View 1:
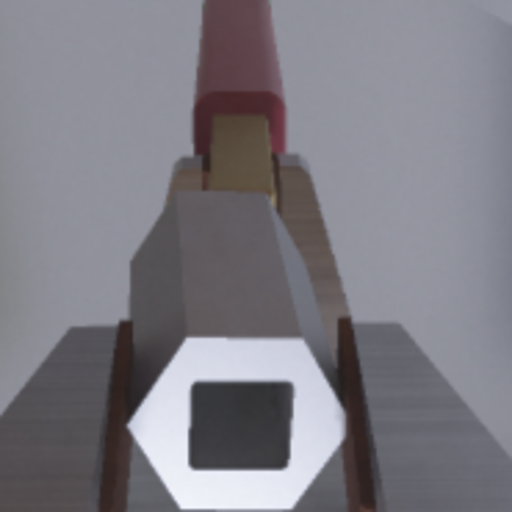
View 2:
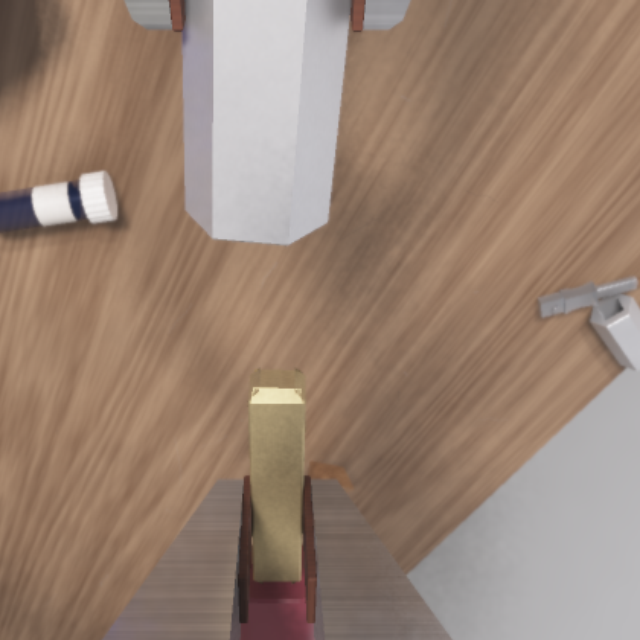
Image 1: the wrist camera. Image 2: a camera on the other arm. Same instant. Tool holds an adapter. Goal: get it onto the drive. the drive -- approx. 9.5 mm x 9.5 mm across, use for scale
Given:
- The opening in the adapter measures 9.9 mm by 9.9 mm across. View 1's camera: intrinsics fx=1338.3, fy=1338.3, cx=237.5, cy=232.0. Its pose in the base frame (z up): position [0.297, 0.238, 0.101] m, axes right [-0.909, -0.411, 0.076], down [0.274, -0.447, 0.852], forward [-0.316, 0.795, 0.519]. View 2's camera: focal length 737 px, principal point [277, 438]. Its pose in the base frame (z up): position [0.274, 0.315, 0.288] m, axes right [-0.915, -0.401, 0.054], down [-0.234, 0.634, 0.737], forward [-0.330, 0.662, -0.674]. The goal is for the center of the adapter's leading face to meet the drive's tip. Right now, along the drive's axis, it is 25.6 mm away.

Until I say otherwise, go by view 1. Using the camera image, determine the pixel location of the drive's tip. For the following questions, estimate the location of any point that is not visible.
[242, 225]

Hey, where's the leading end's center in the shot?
[217, 261]

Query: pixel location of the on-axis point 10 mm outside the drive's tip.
[243, 250]

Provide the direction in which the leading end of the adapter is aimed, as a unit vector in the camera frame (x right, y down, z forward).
[-0.07, -0.38, 0.92]

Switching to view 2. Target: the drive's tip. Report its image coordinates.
[277, 378]

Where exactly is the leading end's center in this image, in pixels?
[256, 218]

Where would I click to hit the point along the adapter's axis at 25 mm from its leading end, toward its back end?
[264, 31]

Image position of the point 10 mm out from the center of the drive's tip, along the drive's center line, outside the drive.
[277, 324]

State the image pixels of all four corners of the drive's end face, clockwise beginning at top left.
[254, 366], [300, 367], [300, 391], [252, 391]

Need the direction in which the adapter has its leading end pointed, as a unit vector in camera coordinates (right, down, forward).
[-0.06, 0.78, 0.62]

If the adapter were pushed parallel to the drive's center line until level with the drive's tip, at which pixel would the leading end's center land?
[258, 365]

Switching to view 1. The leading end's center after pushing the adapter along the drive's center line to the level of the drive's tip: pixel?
[219, 196]

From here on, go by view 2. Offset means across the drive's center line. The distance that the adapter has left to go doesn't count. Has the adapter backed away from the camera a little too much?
Yes

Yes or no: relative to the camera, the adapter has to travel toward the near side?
Yes

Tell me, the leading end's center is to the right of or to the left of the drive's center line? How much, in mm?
left, 3.1 mm

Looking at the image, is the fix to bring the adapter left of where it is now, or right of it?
The fix is to bring it right.

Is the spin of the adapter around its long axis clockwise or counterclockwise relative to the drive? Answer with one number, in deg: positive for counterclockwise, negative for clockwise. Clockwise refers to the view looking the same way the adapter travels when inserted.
-3.0

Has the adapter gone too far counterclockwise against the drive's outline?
No

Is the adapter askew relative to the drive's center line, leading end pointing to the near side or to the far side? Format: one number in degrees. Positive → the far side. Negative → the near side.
+2.5

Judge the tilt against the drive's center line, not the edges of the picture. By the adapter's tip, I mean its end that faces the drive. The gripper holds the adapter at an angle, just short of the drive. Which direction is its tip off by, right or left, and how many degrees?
Left, 3.5 degrees

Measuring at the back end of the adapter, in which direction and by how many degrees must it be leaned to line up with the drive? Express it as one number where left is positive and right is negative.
+3.5°

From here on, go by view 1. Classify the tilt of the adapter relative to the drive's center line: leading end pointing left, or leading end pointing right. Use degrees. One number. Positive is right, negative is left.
-3.6

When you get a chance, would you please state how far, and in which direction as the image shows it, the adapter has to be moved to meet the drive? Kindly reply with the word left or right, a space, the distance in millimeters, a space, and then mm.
right 3.2 mm

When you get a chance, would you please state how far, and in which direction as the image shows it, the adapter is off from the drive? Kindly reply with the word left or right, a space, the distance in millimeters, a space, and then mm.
left 3.2 mm
